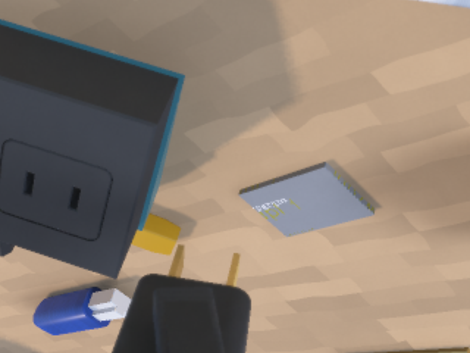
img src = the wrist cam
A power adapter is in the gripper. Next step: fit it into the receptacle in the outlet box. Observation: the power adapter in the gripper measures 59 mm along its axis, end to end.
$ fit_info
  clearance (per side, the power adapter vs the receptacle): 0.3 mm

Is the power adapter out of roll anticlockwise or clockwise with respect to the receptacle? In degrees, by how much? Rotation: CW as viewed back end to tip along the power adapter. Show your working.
Across its tip, its midline runs from (178, 254) to (239, 263)
Matched to the receptacle, that would run from (178, 249) to (238, 268)
So it's rolled about 12° anticlockwise
=> Anticlockwise, 12 degrees
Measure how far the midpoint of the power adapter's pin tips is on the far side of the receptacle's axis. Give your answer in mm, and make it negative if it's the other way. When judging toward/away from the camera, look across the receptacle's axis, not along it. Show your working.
Tip at (208, 259), receptacle at (51, 191)
Gap along the axis ≈ 19.2 mm
Pushed straight in, it lands at (221, 213)
Its miss has a component of 48.5 px nearer to the camera
Scale that way ≈ 3.19 px/mm
Offset = 48.5 / 3.19 = 15.2 mm
=> -15.2
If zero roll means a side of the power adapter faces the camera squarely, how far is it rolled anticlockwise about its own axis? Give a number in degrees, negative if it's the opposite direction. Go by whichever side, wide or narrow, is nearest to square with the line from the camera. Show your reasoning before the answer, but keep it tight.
Across its tip, its midline runs from (178, 254) to (239, 263)
Square to the camera, that would run from (178, 250) to (238, 267)
So it's rolled about 9° anticlockwise
=> 9
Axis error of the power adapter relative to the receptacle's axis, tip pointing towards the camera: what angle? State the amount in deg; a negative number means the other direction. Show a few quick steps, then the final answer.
If it were straight, the power adapter would be seen about 38° from end-on
It's seen about 38° from end-on
Its back end leans 38 - 38 = 0°
=> 0
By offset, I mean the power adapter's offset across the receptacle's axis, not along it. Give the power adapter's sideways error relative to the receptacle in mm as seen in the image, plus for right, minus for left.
+41.6 mm
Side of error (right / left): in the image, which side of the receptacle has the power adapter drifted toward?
Right
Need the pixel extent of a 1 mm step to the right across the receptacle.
3.8
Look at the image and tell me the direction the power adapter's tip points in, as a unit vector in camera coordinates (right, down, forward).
[0.26, -0.57, 0.78]
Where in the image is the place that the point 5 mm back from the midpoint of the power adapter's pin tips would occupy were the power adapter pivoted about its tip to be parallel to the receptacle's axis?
(204, 272)
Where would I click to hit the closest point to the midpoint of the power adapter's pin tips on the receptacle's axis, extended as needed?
(26, 233)
